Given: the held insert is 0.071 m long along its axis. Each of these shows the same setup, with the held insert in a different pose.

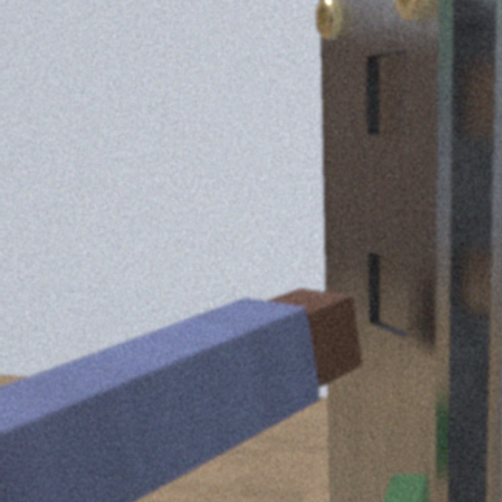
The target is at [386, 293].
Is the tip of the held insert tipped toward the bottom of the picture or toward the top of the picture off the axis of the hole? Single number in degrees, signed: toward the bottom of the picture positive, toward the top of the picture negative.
-13
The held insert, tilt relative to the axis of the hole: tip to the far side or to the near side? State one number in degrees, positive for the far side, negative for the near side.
15
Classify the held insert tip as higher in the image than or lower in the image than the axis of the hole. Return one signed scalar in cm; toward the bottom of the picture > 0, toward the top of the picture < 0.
0.39
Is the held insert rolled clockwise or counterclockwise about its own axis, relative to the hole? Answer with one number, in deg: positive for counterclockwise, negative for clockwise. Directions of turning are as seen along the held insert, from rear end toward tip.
0
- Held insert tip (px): [333, 325]

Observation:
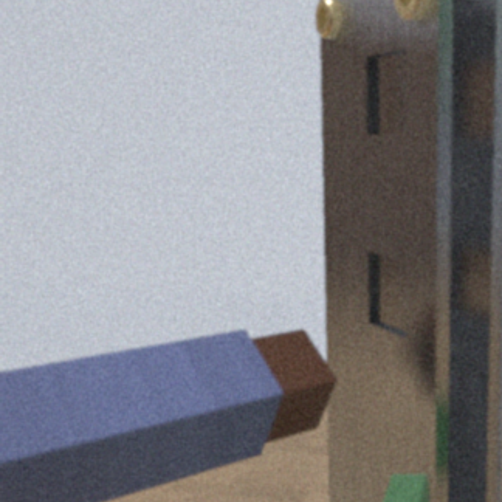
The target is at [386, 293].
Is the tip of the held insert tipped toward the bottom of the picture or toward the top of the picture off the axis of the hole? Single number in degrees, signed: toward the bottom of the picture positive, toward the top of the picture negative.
-2
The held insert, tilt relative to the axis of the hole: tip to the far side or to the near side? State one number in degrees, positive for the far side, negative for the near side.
6
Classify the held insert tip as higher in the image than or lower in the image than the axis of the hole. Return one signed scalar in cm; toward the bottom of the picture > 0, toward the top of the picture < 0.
1.18
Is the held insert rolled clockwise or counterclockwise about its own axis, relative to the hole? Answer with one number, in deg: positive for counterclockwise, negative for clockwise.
-33
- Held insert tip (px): [312, 378]

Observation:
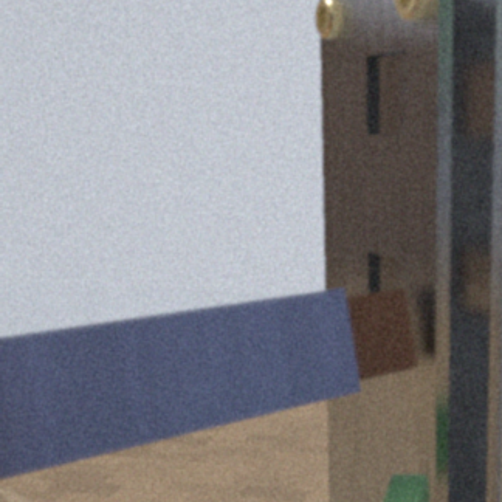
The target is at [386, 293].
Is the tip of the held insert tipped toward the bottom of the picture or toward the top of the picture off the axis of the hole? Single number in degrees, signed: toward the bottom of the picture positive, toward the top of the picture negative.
-2
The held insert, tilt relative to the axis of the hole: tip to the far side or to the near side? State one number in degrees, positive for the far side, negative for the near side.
0
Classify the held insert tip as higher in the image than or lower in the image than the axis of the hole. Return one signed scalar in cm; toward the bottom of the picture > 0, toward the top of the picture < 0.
0.58
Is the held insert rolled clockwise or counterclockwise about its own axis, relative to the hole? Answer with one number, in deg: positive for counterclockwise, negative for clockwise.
15
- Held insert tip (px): [392, 329]

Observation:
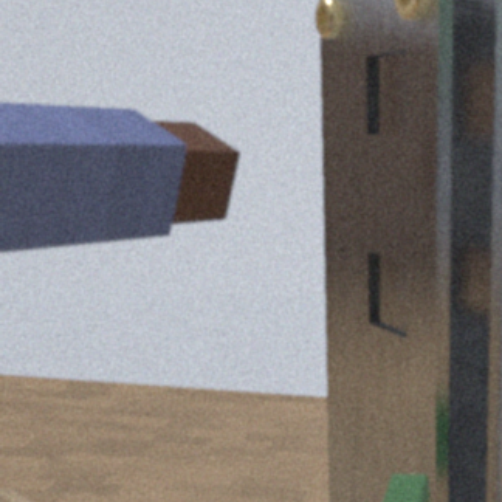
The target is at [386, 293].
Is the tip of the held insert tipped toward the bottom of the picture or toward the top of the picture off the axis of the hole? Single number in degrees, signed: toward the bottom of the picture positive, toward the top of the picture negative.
-2
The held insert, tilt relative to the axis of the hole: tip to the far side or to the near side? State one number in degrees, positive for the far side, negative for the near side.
18
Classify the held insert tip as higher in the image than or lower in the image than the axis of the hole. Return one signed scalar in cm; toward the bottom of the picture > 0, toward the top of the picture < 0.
-2.17
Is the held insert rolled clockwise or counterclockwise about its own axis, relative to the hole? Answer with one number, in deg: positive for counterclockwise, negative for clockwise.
-22
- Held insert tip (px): [212, 170]

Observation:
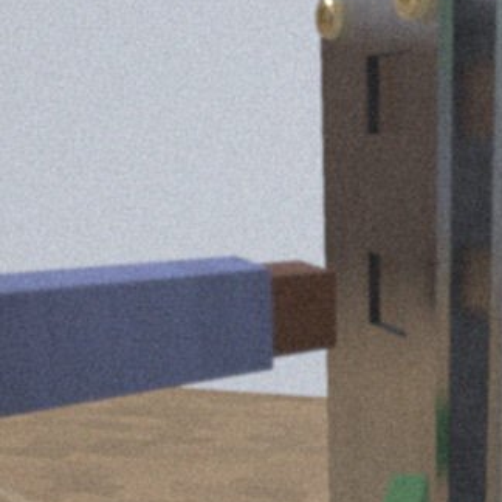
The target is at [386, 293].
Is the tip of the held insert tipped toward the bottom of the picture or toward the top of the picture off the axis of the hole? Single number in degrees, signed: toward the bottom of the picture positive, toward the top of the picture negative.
0
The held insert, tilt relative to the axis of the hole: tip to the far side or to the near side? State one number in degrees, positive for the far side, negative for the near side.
0
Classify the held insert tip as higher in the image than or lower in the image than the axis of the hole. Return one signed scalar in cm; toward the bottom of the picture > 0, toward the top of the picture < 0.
0.00
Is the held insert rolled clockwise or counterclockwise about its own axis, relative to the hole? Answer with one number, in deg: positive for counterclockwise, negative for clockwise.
0
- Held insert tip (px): [320, 302]

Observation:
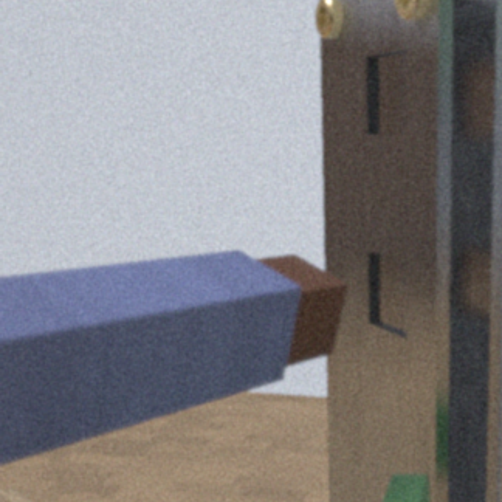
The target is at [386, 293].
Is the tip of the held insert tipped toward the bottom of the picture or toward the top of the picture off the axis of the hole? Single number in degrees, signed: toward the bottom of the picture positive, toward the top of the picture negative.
-3
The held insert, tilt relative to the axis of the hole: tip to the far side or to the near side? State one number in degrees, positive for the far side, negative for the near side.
18
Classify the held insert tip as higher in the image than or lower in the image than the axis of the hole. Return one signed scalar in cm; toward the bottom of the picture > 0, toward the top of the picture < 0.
0.00
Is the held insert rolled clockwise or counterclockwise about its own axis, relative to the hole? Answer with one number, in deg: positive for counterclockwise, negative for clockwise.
-16
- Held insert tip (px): [315, 303]
